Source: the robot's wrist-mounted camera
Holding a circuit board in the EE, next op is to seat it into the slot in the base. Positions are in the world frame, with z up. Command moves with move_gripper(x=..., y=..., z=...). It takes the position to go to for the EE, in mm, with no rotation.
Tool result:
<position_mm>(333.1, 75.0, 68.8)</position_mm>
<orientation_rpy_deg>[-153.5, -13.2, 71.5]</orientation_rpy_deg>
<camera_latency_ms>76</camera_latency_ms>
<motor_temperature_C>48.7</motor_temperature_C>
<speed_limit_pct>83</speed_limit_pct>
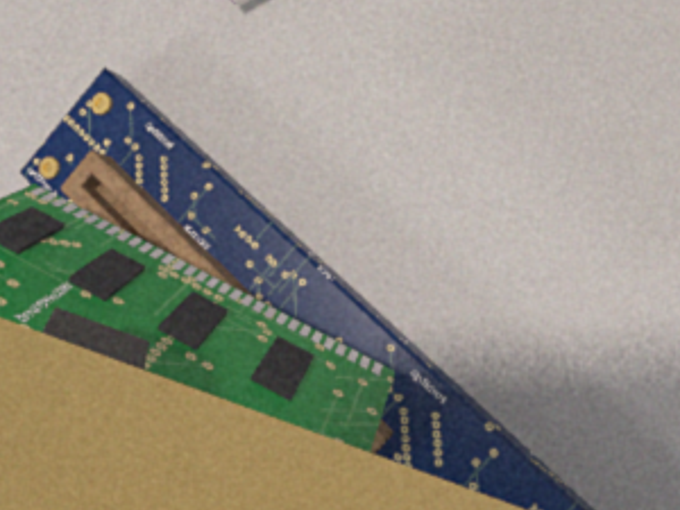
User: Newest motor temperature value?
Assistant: 48.7 C
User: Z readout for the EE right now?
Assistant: 68.8 mm
